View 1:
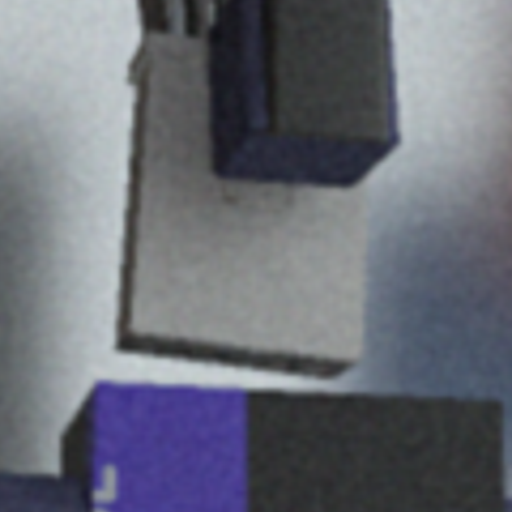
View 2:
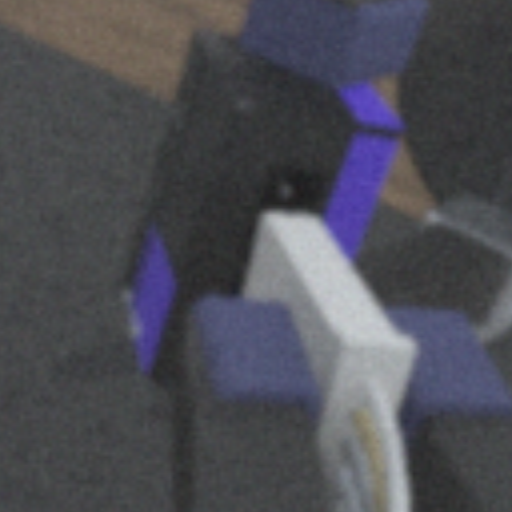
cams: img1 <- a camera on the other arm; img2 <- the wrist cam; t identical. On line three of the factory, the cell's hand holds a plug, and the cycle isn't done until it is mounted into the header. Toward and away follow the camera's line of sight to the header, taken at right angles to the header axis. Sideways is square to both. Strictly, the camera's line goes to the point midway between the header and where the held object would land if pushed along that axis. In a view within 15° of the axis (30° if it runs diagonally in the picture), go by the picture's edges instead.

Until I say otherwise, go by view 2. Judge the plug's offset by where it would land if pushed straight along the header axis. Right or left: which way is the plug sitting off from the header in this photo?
left
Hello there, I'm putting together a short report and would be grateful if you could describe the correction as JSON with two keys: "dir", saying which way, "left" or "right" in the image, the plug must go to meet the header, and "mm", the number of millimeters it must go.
{"dir": "right", "mm": 2}
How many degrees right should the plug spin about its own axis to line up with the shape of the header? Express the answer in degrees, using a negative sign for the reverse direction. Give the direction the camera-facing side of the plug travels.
4.1
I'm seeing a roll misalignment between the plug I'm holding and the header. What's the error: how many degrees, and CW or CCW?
4.1° CCW
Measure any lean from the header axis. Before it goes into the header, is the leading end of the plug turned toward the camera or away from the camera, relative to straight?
away
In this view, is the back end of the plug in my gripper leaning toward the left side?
No
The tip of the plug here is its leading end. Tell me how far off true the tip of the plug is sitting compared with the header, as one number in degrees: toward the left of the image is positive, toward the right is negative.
2.0°
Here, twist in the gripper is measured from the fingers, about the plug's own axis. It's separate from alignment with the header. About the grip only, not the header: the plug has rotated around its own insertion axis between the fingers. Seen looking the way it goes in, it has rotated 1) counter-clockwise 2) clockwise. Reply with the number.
2
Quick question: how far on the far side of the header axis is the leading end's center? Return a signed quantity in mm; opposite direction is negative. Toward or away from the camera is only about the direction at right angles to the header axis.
2
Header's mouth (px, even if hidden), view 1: (265, 419)
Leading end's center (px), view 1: (235, 358)
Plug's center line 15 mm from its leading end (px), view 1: (244, 204)
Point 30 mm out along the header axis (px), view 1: (264, 109)
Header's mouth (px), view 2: (267, 260)
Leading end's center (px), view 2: (266, 306)
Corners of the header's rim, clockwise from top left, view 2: (271, 164), (327, 173), (263, 348), (211, 341)
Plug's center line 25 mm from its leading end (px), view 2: (332, 434)
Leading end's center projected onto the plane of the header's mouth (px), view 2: (254, 279)
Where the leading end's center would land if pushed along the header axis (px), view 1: (235, 420)
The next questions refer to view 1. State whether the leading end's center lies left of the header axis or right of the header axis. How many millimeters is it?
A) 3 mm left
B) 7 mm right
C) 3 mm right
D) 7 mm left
A
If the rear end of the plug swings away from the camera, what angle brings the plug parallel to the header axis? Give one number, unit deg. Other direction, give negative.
-1.1
